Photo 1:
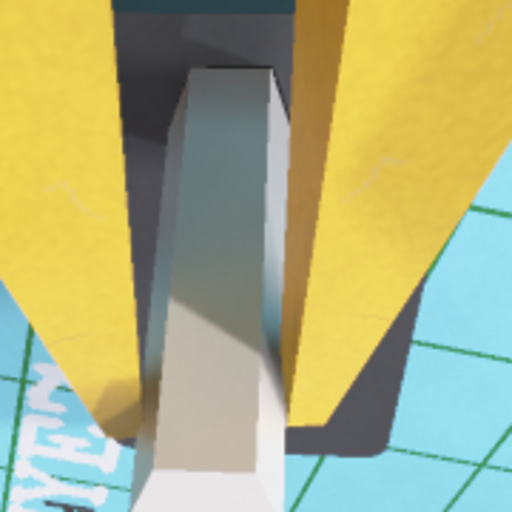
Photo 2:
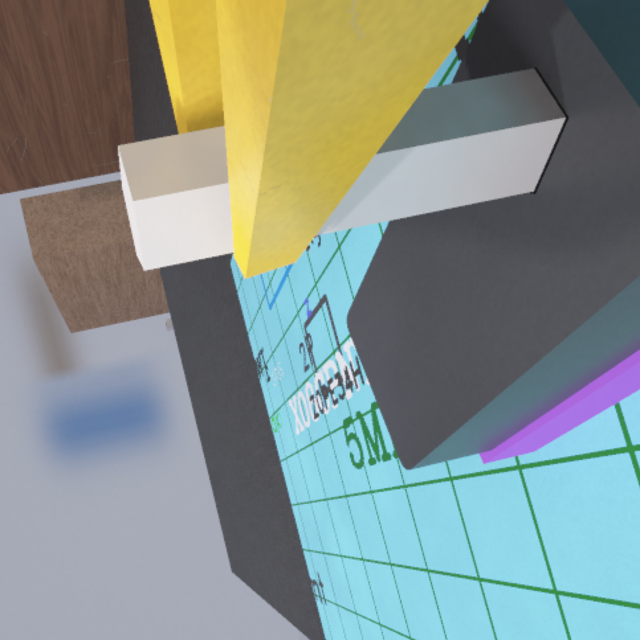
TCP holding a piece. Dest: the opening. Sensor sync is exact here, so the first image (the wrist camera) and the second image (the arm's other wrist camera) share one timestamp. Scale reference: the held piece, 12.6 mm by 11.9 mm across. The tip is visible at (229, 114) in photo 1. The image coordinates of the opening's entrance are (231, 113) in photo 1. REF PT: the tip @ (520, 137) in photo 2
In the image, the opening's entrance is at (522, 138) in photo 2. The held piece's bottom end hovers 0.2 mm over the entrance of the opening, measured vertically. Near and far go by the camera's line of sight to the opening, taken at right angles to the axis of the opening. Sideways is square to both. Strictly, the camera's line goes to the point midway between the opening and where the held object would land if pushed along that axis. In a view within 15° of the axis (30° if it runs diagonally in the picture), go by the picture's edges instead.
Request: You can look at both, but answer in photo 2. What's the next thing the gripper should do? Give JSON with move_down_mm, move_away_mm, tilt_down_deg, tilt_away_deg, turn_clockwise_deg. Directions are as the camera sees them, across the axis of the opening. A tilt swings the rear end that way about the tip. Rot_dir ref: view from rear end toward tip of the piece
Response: {"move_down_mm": 0.1, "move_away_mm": 0.0, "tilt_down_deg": 0, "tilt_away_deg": 0, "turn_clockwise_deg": 0}
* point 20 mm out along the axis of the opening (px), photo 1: (221, 257)
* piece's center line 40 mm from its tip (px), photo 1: (209, 433)
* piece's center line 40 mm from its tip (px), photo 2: (195, 201)
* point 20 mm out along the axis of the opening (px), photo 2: (363, 169)
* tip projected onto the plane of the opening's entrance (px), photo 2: (522, 137)
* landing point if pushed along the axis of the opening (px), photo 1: (230, 112)
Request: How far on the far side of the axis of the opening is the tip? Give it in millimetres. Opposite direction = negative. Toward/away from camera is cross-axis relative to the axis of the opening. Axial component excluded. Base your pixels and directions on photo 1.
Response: -0.1
